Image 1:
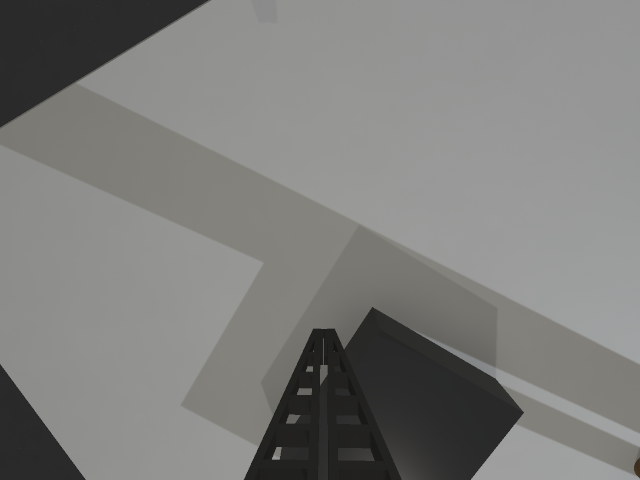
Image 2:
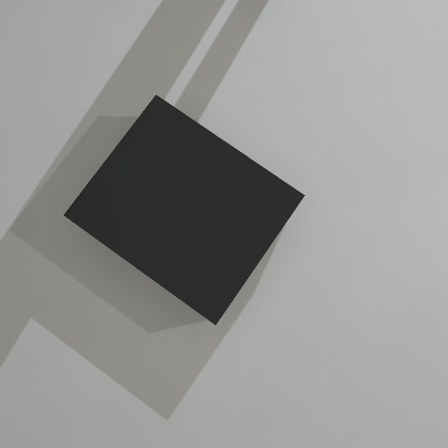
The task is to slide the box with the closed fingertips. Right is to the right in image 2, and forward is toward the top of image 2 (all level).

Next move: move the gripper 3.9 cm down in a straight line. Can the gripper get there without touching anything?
Yes
